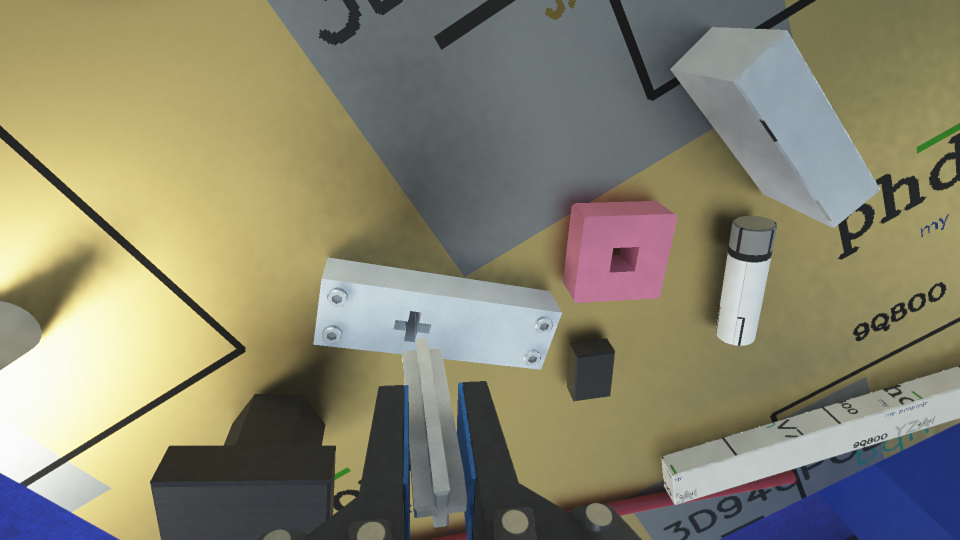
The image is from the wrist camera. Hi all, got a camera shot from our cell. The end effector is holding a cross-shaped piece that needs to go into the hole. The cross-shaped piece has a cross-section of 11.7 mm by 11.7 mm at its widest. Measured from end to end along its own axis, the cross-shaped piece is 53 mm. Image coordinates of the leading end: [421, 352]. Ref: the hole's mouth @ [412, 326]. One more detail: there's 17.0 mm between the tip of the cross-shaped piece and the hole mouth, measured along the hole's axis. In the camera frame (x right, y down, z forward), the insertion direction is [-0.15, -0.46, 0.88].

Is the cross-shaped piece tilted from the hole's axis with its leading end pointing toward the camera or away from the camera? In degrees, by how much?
toward, 2°
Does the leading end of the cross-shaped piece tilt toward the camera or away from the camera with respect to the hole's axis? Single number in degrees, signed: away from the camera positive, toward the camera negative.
-2
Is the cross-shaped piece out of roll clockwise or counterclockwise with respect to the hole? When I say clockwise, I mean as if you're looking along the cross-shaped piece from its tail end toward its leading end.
counterclockwise
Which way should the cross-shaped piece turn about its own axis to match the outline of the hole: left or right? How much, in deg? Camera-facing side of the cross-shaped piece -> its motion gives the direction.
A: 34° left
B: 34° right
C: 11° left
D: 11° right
D
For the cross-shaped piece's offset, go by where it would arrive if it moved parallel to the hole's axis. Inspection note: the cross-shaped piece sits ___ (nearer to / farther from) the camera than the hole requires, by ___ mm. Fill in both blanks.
Nearer to, 1.7 mm
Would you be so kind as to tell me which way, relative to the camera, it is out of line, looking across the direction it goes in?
Toward the camera
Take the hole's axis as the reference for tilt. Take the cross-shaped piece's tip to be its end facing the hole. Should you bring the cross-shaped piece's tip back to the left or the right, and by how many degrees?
The right, 2°
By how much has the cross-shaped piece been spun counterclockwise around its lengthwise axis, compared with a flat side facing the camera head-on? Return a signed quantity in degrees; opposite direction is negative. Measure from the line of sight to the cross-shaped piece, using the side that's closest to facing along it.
-5
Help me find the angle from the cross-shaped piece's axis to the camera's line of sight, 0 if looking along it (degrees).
39°
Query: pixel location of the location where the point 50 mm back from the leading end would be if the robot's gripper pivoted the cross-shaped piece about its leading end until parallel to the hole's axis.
[431, 492]
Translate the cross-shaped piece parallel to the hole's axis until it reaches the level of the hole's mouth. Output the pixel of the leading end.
[419, 322]
